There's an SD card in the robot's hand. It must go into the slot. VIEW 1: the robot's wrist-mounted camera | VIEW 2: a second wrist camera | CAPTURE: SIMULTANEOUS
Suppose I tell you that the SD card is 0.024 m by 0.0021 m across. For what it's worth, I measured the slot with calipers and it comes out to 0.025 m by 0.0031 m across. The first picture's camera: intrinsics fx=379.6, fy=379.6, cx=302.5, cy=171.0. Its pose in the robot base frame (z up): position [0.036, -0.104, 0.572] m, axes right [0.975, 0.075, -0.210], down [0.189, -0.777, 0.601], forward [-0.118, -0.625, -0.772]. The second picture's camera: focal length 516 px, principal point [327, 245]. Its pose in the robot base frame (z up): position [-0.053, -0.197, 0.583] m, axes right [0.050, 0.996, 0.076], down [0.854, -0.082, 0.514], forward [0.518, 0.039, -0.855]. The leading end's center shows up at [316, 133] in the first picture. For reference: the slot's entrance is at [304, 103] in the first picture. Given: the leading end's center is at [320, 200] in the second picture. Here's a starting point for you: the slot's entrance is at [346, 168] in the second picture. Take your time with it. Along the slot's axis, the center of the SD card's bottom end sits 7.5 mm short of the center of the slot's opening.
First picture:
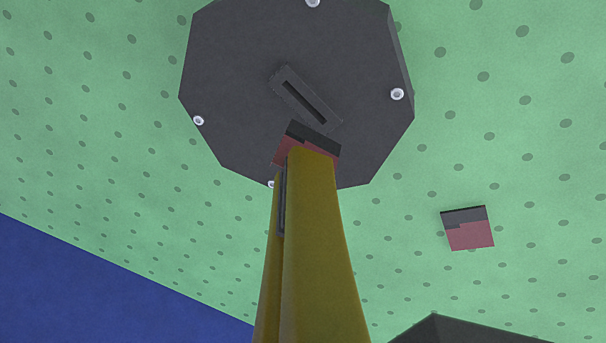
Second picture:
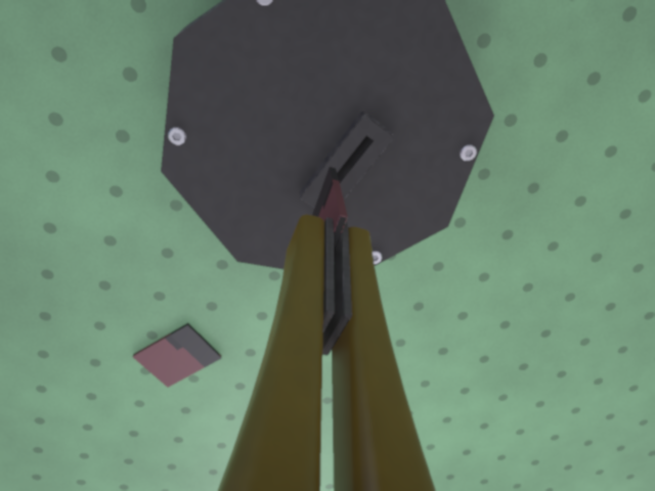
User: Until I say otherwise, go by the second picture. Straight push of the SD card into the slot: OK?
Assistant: Not yet. Roll the SD card 18.1° clockwise, as seen from its rear end. Move the SD card 10.1 mm right and 5.7 mm toward the camera. Then slide it straight in.
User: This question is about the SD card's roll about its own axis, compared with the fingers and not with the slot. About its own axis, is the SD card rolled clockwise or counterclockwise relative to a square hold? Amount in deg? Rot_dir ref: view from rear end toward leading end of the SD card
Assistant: 0.0°
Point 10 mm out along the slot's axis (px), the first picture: [299, 114]
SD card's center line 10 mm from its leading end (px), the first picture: [311, 146]
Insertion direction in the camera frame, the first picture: [0.21, -0.60, 0.77]
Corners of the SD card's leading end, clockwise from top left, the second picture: [329, 166], [335, 167], [312, 233], [305, 231]
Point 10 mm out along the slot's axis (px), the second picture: [349, 181]
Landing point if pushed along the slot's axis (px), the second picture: [318, 190]
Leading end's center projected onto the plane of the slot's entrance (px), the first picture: [319, 124]
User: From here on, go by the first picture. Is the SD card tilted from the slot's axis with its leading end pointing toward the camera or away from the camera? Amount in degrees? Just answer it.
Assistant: Away, 0.5°
